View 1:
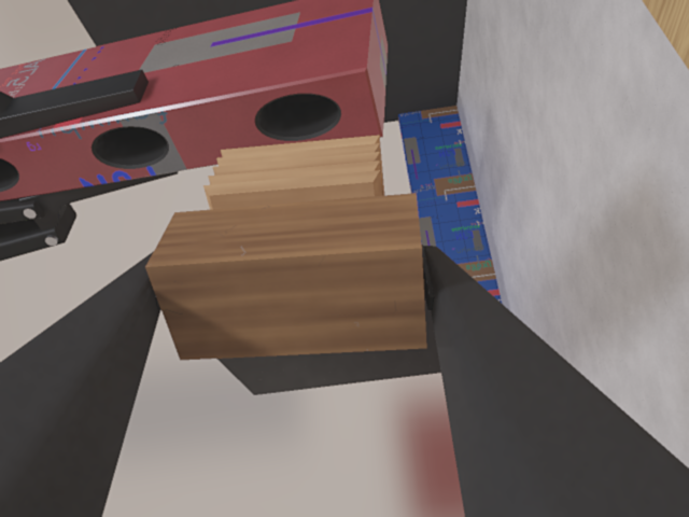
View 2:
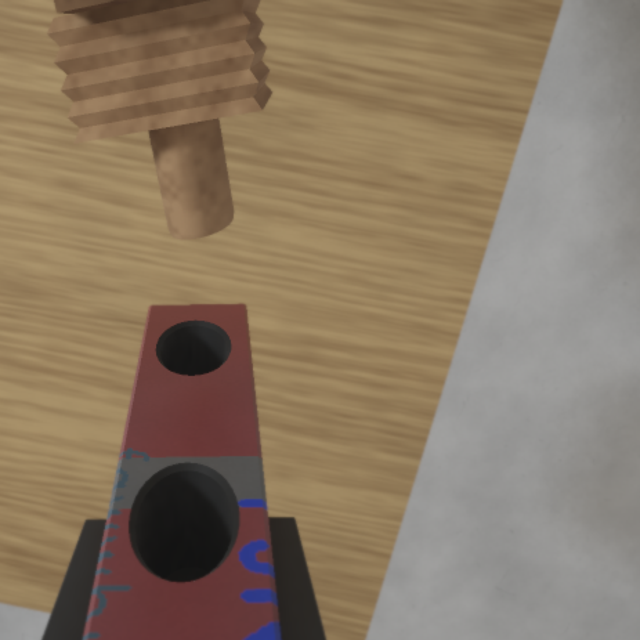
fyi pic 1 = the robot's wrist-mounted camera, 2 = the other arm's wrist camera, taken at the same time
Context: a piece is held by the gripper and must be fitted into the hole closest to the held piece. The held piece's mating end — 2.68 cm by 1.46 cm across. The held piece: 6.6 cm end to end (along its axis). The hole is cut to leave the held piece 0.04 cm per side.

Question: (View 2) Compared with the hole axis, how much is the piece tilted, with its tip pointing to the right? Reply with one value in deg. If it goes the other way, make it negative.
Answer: +9
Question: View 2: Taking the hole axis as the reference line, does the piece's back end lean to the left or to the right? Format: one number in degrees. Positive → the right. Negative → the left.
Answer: -9
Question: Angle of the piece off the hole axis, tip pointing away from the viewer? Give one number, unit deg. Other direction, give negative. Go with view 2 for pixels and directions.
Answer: -4
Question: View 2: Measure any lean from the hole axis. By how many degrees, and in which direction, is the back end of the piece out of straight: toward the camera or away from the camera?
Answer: 4°, away from the camera
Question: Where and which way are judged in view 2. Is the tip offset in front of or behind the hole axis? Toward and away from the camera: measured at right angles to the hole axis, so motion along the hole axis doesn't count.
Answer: Behind
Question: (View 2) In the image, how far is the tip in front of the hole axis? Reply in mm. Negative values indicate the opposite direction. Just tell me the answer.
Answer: -8.6
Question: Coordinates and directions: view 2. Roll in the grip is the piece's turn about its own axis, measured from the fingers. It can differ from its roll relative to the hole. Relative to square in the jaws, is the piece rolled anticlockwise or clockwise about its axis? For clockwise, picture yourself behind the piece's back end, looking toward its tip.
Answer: Anticlockwise
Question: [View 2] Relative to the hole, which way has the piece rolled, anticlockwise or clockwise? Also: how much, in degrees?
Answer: 7° clockwise
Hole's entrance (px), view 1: (297, 117)
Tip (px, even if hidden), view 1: (316, 166)
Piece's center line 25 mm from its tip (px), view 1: (308, 209)
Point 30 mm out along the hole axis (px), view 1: (284, 173)
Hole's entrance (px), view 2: (193, 345)
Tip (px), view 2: (202, 224)
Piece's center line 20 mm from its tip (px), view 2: (185, 130)
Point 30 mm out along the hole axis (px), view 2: (189, 216)
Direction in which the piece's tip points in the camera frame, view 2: [0.17, 0.89, 0.43]
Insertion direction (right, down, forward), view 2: [0.02, 0.87, 0.49]
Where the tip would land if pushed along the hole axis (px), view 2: (204, 330)
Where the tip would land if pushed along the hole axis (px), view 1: (324, 119)
